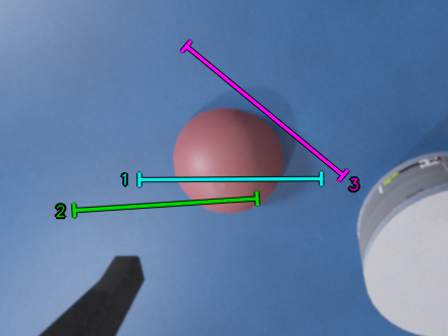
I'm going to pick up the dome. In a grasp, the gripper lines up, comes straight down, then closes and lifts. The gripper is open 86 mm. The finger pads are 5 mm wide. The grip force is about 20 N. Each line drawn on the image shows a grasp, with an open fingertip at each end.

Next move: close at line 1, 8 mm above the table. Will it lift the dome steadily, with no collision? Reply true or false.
true
